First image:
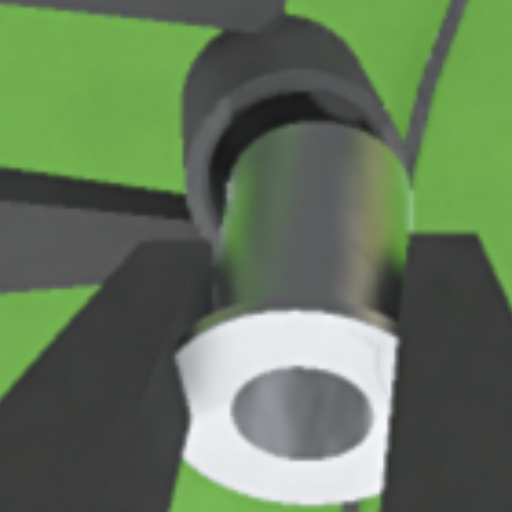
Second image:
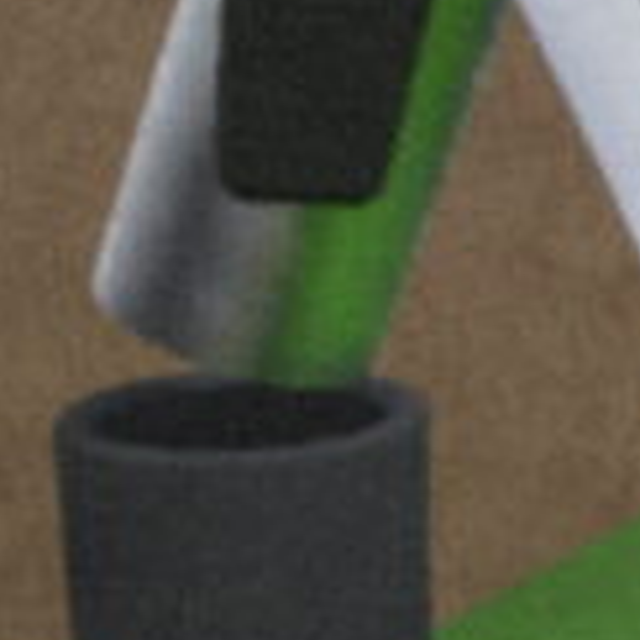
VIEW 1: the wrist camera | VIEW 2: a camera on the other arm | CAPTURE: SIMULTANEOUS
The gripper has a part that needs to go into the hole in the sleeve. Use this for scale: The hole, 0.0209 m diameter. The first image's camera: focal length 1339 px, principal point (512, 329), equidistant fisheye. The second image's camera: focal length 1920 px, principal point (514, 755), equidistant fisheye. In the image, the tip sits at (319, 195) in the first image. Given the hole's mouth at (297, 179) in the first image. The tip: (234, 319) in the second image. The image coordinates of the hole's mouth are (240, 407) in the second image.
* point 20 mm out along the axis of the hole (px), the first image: (316, 243)
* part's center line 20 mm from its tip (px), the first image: (309, 320)
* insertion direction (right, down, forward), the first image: [-0.25, -0.43, 0.87]
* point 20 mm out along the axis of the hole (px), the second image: (229, 122)
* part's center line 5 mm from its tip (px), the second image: (256, 254)
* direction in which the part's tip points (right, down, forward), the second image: [-0.35, 0.80, 0.49]
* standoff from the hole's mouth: 5.9 mm
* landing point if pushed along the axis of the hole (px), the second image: (238, 400)
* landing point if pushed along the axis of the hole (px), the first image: (313, 178)
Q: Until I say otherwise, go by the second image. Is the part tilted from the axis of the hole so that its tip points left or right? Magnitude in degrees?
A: left, 19.4°
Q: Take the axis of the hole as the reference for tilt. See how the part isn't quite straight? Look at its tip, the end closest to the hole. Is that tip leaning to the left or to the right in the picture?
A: Left
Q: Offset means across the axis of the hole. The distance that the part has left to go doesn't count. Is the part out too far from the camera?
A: Yes
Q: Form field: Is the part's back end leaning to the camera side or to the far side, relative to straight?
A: The back end leans 10.0° to the camera side.
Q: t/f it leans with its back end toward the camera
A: true
